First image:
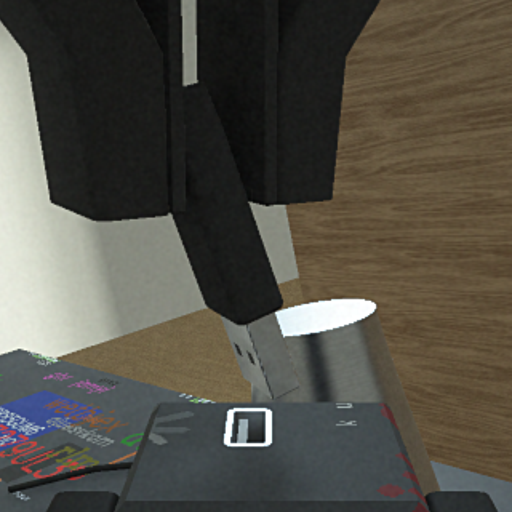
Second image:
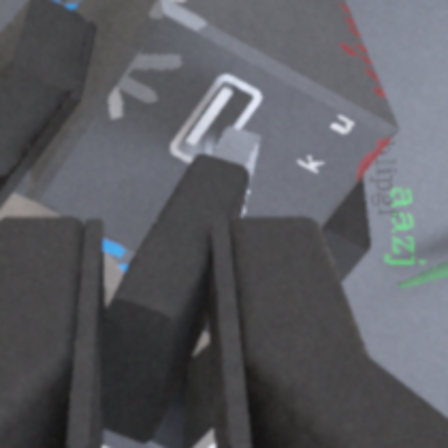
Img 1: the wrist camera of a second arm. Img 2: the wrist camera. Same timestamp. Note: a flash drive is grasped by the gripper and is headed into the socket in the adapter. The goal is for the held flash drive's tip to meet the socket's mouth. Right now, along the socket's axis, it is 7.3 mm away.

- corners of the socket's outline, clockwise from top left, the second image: (224, 79), (256, 96), (205, 164), (175, 148)
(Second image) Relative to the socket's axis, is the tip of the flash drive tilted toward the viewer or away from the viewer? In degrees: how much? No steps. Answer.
9° away
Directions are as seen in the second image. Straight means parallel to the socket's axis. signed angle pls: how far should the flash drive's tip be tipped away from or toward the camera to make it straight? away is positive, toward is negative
-9°
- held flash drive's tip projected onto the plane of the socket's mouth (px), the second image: (230, 140)
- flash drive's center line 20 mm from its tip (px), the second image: (194, 249)
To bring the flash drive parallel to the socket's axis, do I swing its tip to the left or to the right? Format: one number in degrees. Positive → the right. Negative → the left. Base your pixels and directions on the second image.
-17
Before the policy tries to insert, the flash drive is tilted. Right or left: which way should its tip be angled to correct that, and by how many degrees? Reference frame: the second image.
Left, 17 degrees
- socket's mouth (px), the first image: (248, 426)
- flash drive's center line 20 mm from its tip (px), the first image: (225, 254)
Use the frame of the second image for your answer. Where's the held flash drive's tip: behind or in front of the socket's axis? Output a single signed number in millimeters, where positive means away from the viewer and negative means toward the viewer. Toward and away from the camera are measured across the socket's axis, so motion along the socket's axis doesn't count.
3.1
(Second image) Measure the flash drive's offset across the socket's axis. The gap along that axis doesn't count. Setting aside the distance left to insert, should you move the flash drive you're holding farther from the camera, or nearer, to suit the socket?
Nearer
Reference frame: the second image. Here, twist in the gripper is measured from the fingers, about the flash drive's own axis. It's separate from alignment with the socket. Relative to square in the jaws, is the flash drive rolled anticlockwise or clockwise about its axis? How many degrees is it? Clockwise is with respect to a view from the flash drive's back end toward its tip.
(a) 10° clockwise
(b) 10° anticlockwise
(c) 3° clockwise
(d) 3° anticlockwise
a
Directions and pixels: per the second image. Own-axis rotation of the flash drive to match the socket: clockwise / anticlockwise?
clockwise
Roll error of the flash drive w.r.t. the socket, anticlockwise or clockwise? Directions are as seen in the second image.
anticlockwise
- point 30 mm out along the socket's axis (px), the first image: (247, 223)
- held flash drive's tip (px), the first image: (271, 382)
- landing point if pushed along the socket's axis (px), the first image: (271, 430)
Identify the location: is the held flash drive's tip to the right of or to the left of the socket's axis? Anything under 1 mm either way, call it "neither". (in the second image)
right
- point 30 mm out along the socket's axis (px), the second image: (233, 265)
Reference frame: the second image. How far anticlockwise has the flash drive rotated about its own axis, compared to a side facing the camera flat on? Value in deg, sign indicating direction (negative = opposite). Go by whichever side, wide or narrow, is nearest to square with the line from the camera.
13
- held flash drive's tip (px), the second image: (235, 170)
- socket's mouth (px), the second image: (215, 122)
